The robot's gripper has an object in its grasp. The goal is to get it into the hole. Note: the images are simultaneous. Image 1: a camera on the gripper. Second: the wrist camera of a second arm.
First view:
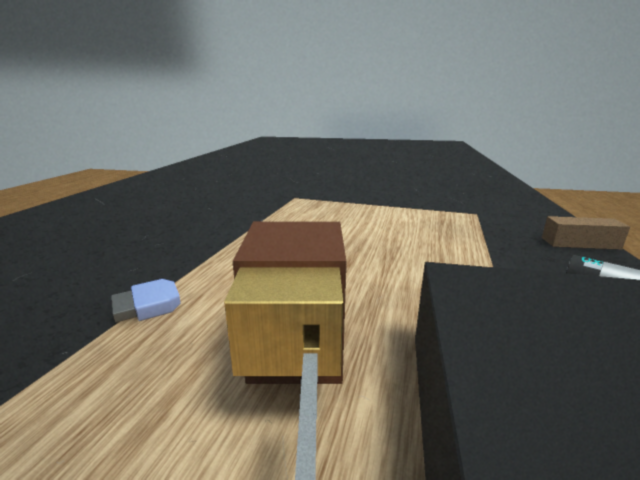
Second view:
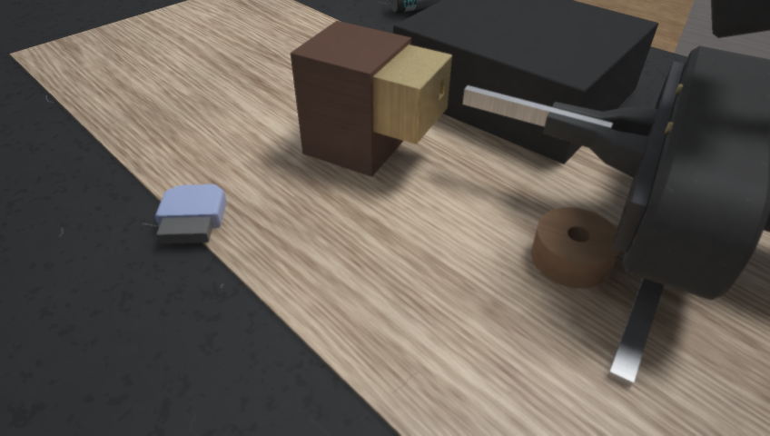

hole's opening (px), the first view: (311, 337)
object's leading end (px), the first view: (310, 364)
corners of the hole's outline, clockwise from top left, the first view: (303, 325), (319, 325), (319, 348), (303, 348)
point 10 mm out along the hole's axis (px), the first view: (310, 357)
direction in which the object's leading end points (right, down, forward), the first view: [0.00, -0.39, 0.92]
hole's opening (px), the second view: (442, 88)
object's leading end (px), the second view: (465, 94)
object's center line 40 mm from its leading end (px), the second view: (544, 115)
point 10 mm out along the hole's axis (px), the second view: (460, 93)
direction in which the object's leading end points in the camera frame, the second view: [-0.88, -0.33, 0.34]
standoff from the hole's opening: 12.5 mm
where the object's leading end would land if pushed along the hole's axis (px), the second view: (442, 88)
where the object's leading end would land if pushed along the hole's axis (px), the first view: (311, 337)
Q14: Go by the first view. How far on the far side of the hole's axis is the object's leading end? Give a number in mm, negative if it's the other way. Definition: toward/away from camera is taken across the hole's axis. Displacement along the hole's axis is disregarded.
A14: +0.3
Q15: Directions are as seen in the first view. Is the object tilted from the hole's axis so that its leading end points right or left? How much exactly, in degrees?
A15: 0°
